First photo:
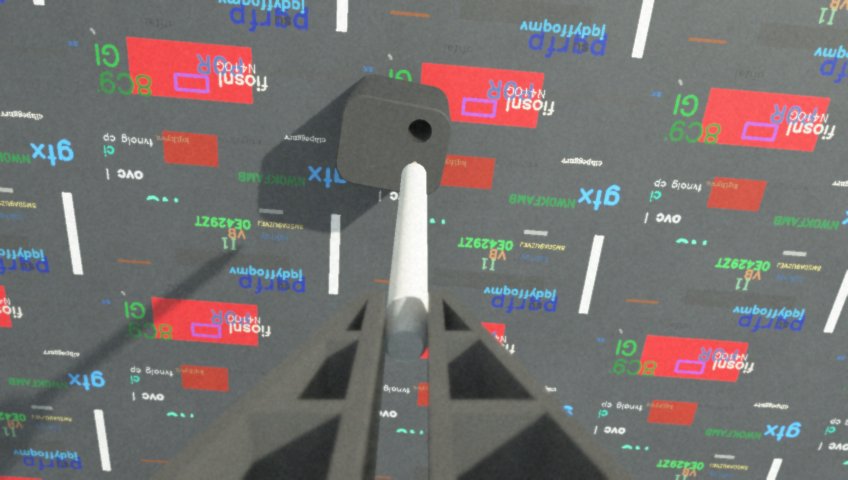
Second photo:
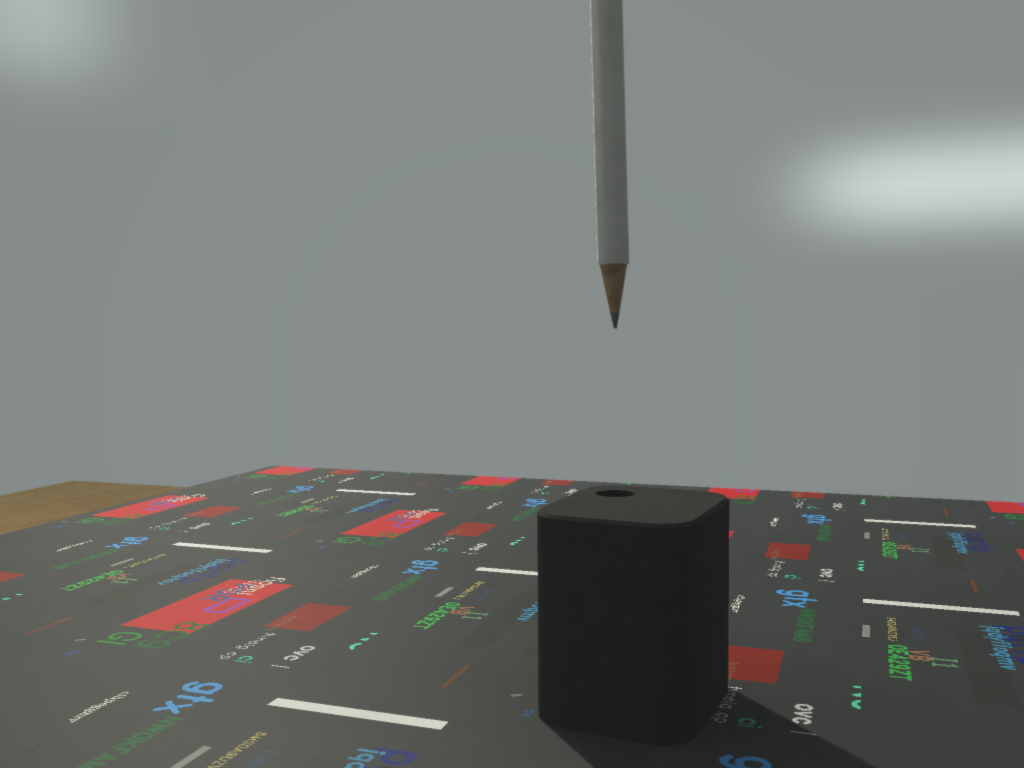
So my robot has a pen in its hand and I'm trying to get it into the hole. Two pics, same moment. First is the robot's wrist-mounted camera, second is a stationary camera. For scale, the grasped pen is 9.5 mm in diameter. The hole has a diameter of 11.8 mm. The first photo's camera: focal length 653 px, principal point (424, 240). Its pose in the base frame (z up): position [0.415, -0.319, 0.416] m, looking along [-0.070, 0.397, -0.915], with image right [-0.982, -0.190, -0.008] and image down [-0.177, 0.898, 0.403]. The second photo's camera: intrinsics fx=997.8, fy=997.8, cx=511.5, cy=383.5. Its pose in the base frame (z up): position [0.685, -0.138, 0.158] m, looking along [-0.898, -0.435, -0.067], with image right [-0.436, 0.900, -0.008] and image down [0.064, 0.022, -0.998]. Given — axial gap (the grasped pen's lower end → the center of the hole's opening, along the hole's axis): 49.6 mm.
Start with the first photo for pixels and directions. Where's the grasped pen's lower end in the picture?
(414, 162)
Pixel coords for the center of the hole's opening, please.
(419, 131)
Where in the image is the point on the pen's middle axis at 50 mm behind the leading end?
(412, 201)
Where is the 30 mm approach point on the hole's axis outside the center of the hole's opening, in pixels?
(418, 148)
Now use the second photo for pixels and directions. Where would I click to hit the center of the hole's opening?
(614, 493)
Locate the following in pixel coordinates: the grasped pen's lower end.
(615, 328)
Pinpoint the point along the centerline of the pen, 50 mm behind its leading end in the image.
(610, 157)
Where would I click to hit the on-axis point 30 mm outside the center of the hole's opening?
(614, 394)
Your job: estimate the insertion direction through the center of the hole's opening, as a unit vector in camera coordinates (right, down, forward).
[0.01, 1.00, 0.07]
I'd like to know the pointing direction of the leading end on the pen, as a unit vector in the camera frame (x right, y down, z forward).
[0.03, 1.00, 0.05]
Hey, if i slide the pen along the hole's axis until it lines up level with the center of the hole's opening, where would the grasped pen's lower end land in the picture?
(615, 494)
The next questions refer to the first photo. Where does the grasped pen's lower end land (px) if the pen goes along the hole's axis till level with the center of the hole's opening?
(416, 132)
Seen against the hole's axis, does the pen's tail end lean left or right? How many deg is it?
0°
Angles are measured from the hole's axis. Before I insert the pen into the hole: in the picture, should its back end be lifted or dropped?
Dropped
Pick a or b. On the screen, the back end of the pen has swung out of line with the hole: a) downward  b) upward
b
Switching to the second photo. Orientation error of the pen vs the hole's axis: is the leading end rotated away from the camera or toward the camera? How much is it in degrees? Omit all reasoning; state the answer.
toward, 1°
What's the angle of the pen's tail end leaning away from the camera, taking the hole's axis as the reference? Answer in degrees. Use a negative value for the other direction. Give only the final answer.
1
